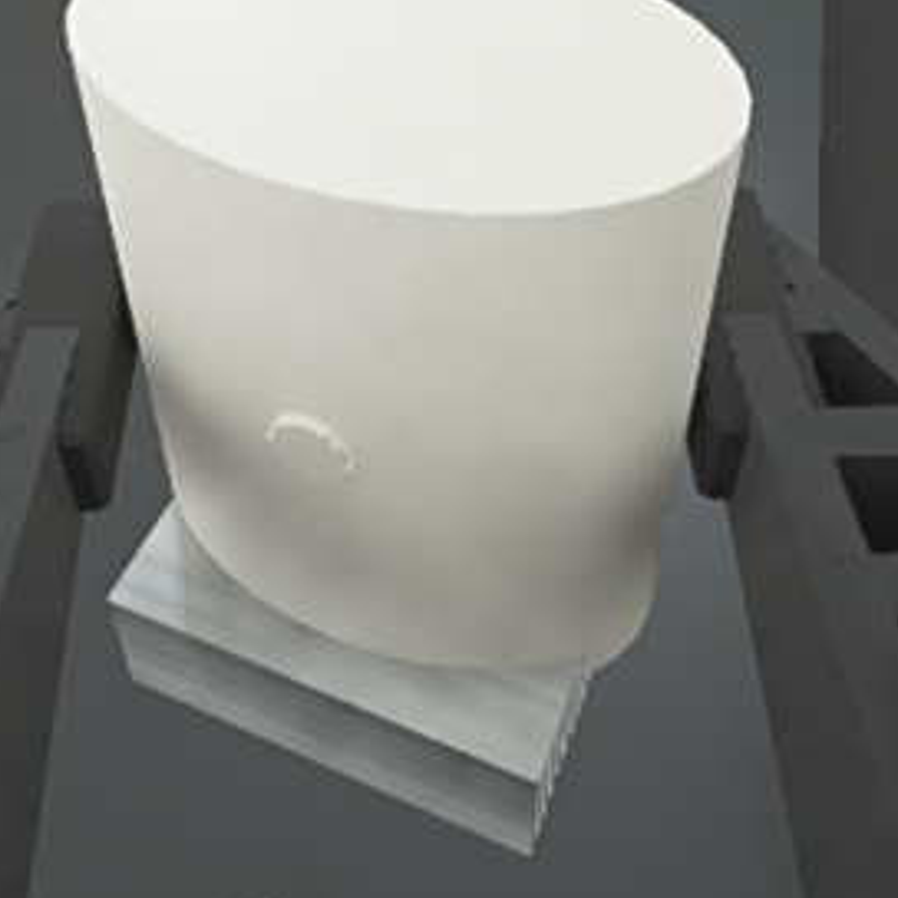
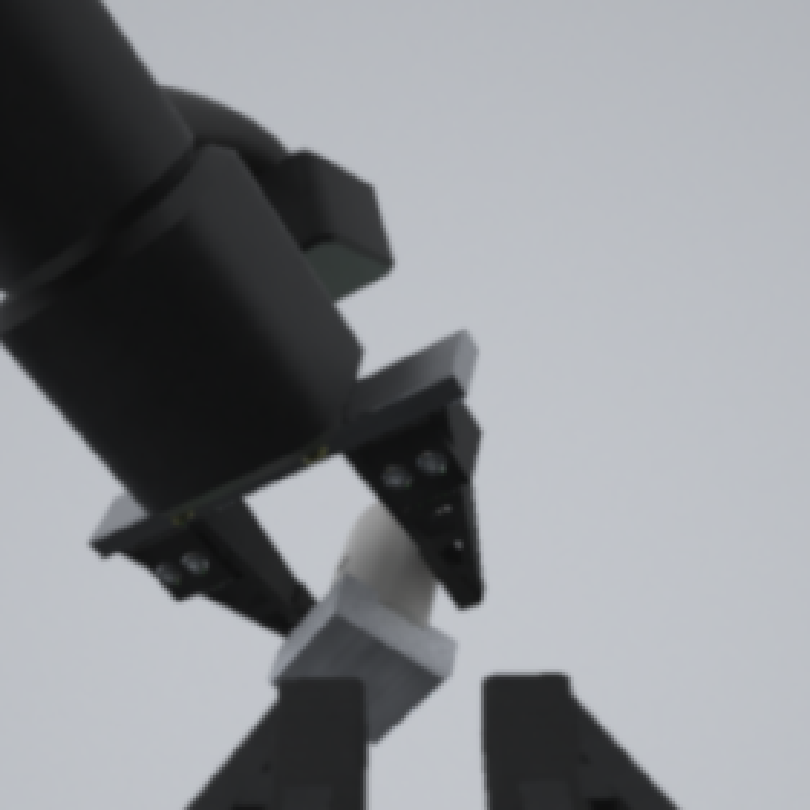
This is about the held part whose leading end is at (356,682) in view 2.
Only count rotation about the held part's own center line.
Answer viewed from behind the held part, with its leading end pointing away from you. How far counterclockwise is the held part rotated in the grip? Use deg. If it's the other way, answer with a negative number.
-24.5

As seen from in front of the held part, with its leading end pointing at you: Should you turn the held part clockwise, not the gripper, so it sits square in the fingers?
yes
